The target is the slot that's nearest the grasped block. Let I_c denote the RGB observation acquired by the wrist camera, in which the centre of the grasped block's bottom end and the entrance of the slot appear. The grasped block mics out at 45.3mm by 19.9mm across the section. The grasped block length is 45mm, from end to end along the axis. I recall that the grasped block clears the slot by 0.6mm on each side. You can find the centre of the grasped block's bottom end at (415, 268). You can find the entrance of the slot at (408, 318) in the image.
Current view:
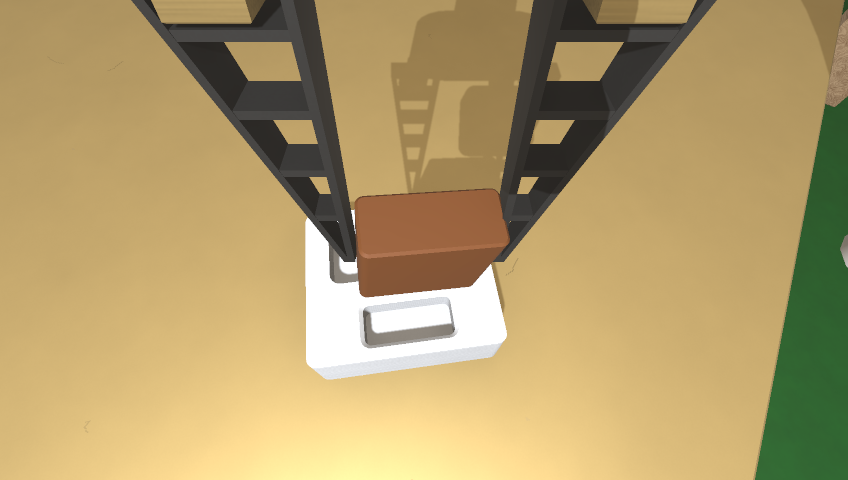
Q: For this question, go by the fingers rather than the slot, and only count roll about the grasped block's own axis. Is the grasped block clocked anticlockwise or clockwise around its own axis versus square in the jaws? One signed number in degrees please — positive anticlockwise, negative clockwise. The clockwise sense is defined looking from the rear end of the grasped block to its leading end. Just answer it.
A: 8
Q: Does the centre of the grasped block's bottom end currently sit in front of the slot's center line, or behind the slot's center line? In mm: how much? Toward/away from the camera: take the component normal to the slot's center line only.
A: 2.4 mm behind
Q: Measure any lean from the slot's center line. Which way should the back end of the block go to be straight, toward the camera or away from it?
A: Away from the camera, by 6°.
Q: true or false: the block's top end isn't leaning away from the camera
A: true
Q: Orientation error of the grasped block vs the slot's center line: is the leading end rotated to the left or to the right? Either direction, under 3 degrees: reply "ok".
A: left
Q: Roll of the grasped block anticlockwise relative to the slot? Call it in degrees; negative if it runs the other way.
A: 1
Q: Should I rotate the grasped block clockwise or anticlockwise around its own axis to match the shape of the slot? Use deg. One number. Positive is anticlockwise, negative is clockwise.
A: -1
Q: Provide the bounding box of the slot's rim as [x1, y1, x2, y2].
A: [362, 294, 456, 345]
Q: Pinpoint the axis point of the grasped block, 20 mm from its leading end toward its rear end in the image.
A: (422, 250)
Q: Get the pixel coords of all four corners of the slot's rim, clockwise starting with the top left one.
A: (362, 305), (449, 294), (456, 332), (364, 345)
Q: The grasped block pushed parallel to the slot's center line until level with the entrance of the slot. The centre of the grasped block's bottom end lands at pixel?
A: (417, 313)
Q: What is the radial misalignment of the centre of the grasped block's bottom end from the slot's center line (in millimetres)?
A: 5.5
